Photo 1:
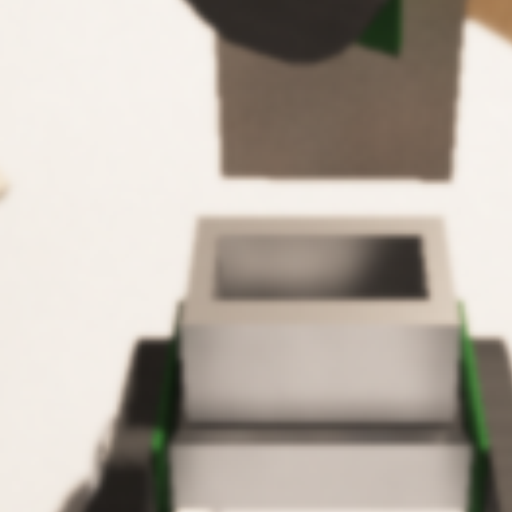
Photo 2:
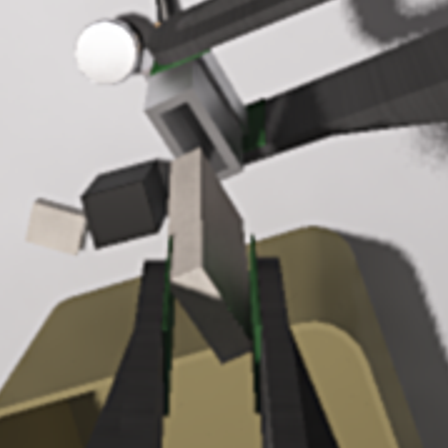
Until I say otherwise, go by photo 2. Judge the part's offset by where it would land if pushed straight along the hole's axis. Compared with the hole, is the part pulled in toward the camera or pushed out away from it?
Pulled in
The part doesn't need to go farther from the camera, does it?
Yes, it does.
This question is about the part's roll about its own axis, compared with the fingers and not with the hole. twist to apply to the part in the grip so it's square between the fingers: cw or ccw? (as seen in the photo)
cw
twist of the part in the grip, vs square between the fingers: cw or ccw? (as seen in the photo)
ccw
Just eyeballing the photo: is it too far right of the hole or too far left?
It's too far right.
